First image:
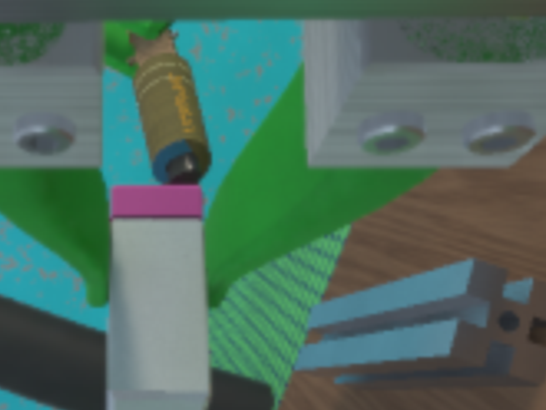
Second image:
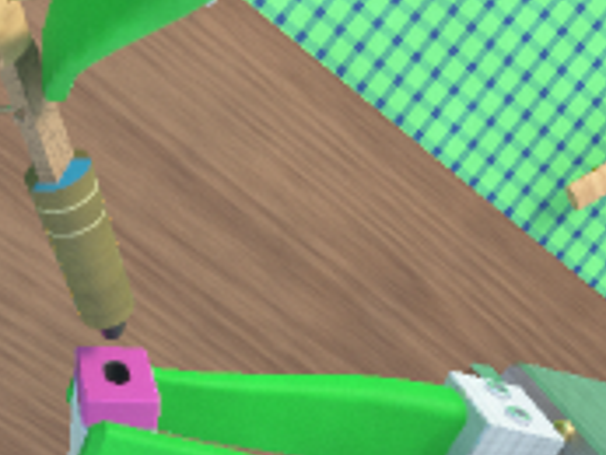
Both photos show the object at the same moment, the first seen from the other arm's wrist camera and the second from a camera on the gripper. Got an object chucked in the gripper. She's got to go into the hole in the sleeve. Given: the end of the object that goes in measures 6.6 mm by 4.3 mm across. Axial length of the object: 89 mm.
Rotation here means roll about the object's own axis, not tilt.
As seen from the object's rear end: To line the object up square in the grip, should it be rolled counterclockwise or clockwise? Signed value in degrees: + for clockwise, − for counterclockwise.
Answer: -26.5

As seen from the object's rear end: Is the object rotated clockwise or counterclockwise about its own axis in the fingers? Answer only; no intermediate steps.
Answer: Clockwise

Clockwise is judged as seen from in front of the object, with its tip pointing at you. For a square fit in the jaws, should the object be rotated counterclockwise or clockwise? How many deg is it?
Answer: Clockwise, 26.5°

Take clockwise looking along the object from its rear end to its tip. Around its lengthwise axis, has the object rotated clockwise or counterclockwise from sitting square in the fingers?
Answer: Clockwise

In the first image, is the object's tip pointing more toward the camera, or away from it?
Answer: Toward
